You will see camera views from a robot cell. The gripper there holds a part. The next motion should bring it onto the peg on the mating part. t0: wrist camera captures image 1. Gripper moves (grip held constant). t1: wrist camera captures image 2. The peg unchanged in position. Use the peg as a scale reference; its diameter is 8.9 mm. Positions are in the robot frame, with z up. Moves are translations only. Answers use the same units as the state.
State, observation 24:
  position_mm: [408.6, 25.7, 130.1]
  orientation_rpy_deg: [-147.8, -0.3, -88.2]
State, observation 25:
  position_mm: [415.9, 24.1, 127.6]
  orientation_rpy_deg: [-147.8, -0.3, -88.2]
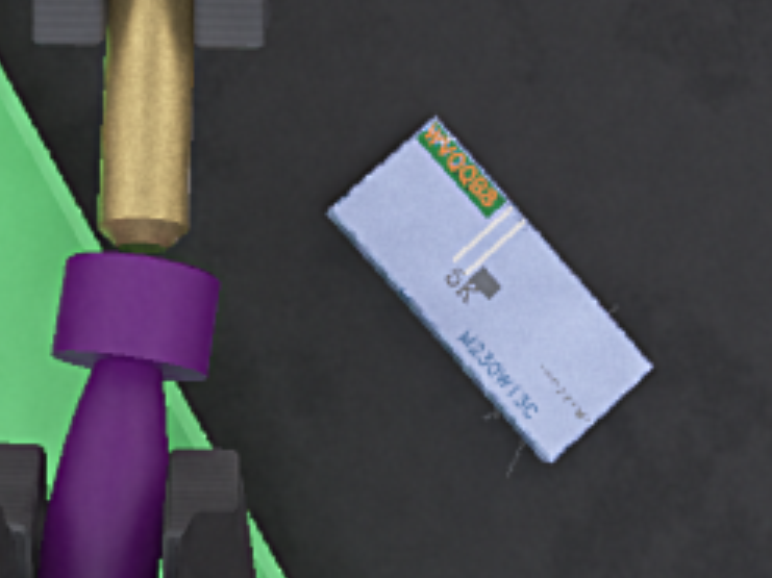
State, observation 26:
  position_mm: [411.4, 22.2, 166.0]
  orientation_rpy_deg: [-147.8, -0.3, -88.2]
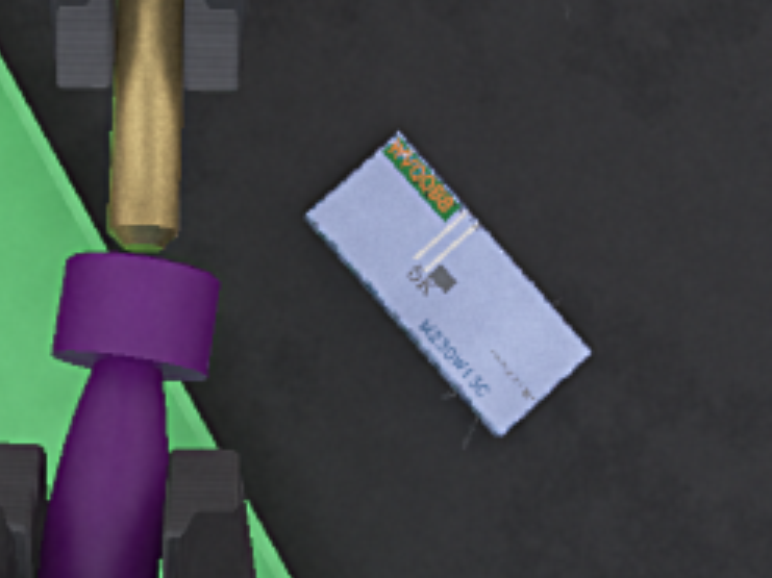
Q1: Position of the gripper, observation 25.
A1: [415.9, 24.1, 127.6]
